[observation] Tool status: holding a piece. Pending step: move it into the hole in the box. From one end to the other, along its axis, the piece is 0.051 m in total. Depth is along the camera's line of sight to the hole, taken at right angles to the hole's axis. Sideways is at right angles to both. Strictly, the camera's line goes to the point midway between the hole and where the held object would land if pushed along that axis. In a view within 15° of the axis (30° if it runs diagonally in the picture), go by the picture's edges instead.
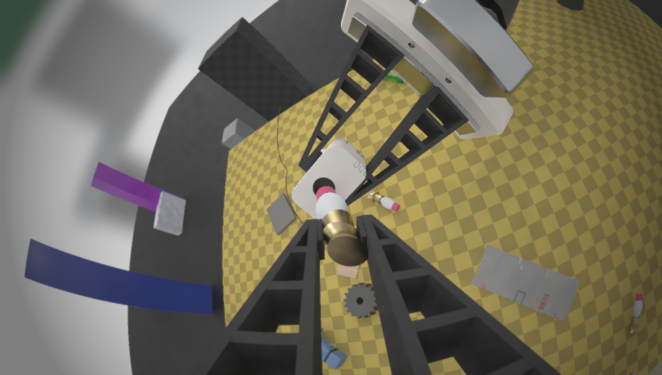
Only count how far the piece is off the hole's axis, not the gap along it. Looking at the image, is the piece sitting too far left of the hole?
No

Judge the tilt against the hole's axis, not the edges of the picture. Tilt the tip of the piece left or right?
Right

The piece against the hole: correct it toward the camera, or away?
toward the camera

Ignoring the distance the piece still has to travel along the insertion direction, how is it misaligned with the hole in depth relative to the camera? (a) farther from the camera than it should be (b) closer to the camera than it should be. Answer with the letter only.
a

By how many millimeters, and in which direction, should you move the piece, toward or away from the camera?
1.4 mm toward the camera
